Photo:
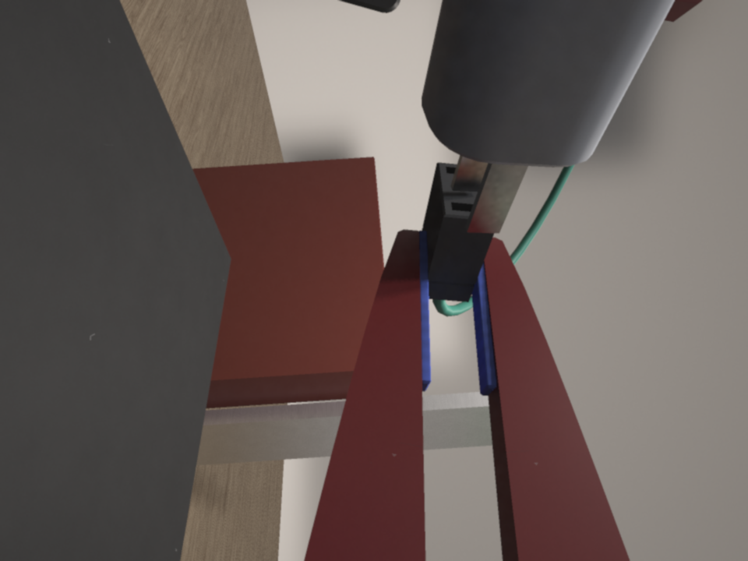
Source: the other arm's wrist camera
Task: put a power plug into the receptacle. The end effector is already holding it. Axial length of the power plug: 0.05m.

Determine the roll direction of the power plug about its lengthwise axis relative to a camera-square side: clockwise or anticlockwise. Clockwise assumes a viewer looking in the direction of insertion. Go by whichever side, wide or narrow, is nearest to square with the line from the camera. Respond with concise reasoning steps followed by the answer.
Across its tip, its midline runs from (457, 209) to (488, 210)
Square to the camera, that would run from (457, 204) to (488, 215)
So it's rolled about 26° anticlockwise
Answer: anticlockwise
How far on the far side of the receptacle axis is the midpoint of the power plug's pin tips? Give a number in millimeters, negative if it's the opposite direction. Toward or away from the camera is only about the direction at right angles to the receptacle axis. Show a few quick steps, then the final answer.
Tip at (473, 209), receptacle at (466, 188)
Gap along the axis ≈ 0.9 mm
Pushed straight in, it lands at (472, 213)
Its miss has a component of 22.3 px nearer to the camera
Scale that way ≈ 2.89 px/mm
Offset = 22.3 / 2.89 = 7.7 mm
Answer: -7.7
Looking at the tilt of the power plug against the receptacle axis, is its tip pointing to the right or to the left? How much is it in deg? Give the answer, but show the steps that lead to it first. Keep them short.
Tip at (473, 209)
30 mm back along its center line: (530, 52)
If it were straight, that would be at (523, 51)
The difference has a component of 7.0 px to the right
At about 6.8 px/mm, that's 7.0 / 6.8 = 1.0 mm
Its rear end leans asin(1.0 / 30) = 2° that way, so its tip points to the left
Answer: 2° left
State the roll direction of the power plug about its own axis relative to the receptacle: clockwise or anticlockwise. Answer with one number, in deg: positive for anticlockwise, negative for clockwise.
7
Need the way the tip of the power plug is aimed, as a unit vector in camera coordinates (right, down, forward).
[-0.13, 0.68, 0.72]
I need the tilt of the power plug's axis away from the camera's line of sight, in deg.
55
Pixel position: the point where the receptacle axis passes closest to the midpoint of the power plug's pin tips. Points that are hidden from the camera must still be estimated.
(467, 185)
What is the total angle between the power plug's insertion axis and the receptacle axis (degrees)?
2
